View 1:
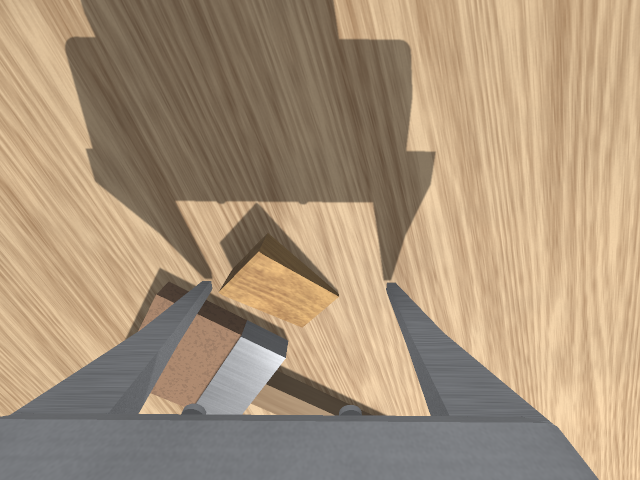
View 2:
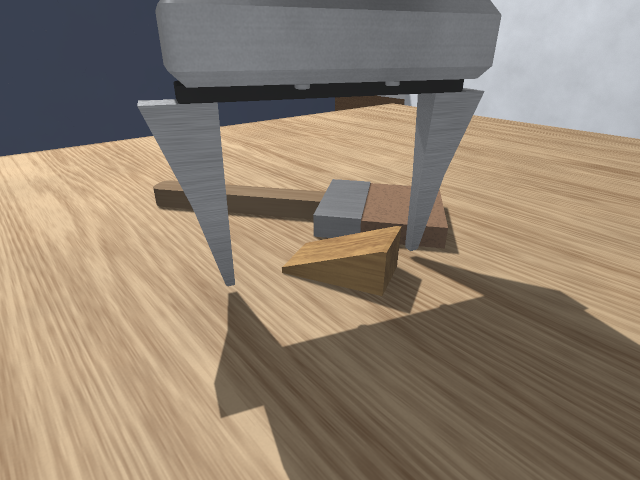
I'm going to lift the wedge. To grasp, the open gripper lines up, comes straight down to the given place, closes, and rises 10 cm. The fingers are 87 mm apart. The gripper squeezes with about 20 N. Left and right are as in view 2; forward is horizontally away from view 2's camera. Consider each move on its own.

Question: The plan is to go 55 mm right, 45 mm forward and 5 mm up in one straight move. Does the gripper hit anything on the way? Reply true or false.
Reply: true

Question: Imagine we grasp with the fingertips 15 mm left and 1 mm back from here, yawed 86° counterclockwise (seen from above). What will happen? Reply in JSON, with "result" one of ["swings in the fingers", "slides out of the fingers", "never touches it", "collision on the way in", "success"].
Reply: {"result": "slides out of the fingers"}

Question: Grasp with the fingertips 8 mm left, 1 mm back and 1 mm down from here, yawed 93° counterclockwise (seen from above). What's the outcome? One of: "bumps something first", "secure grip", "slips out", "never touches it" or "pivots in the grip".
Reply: slips out

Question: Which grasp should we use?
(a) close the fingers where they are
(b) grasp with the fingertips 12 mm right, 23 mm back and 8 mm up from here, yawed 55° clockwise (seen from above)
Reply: (a)

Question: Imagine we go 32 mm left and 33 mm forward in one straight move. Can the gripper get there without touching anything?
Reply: No
